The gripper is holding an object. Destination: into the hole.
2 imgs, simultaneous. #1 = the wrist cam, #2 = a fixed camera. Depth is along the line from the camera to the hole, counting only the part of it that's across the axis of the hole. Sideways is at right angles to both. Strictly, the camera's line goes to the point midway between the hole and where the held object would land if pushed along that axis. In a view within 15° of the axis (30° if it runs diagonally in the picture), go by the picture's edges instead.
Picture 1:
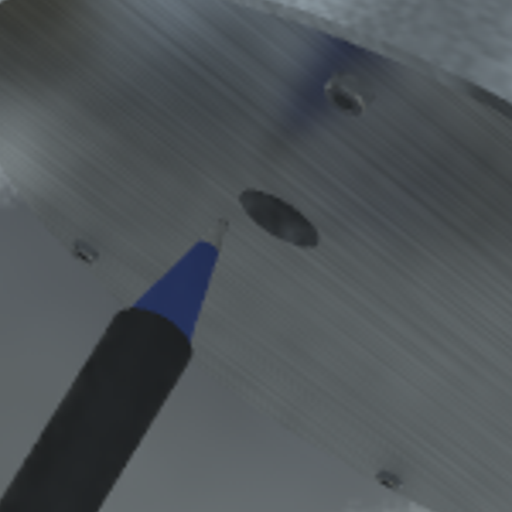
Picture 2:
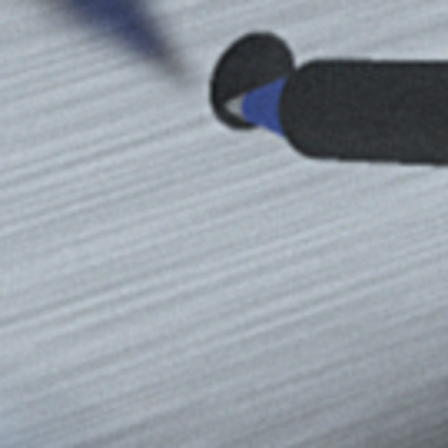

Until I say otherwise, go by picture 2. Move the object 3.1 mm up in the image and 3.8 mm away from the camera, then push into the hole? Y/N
No. Tilt the object's rear end 13° down in the image and 12° away from the camera, pivoting on its leading end. Then make that move, and slide it straight in.

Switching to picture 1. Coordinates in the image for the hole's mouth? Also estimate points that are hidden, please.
[279, 219]

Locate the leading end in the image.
[224, 221]

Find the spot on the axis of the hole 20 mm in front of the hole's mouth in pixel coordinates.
[168, 377]

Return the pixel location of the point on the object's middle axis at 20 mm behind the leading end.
[134, 367]

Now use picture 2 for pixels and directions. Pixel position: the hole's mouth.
[252, 81]

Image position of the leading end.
[231, 106]

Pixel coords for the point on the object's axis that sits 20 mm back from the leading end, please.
[344, 110]

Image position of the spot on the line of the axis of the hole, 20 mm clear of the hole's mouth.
[374, 146]

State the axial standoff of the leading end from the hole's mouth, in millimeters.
3.6

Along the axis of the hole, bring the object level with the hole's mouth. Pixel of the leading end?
[210, 94]

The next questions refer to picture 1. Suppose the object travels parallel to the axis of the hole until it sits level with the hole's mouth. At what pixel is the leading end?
[244, 192]

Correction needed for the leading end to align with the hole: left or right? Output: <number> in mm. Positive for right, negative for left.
4.8

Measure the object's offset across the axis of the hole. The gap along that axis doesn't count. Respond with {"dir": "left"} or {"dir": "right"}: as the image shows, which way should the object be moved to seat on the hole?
{"dir": "right"}
